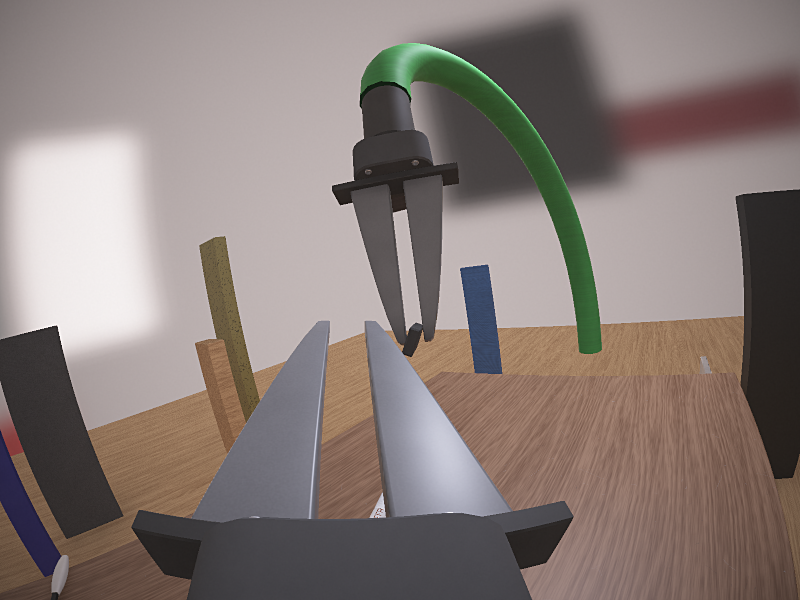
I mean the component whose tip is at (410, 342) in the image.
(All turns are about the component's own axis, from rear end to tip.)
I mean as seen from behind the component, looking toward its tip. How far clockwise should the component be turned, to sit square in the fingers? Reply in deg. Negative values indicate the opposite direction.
+26.5
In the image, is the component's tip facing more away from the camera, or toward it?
Toward
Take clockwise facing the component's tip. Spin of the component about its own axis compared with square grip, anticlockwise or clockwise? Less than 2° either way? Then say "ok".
Clockwise
